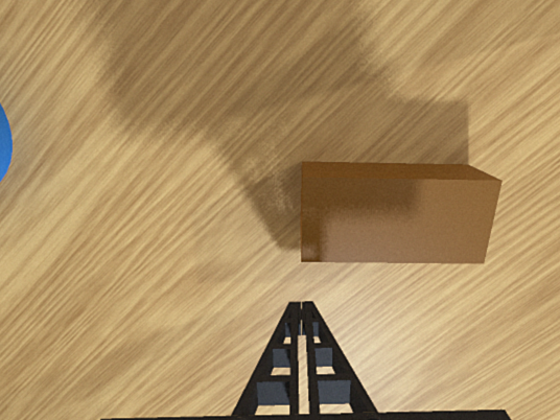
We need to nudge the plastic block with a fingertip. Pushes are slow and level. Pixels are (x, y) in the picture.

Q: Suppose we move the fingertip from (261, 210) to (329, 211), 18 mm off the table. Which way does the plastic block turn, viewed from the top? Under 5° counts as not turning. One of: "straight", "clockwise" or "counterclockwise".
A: straight
